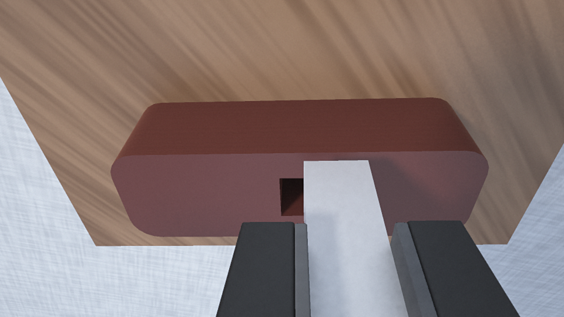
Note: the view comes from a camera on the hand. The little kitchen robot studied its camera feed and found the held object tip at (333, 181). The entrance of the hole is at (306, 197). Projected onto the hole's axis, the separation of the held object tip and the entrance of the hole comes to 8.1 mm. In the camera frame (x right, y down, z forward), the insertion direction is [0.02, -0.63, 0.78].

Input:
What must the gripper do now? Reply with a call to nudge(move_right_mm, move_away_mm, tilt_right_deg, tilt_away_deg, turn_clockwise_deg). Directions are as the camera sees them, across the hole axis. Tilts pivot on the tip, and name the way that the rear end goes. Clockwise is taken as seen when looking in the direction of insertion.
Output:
nudge(-6.3, 12.2, 0, 0, 0)
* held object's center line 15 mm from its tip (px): (341, 239)
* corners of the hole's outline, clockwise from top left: (279, 178), (334, 177), (332, 215), (281, 215)
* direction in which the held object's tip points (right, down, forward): [0.02, -0.63, 0.78]
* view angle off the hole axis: 45.0°
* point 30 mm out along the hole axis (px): (311, 315)
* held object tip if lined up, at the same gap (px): (307, 222)
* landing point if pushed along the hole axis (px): (330, 156)
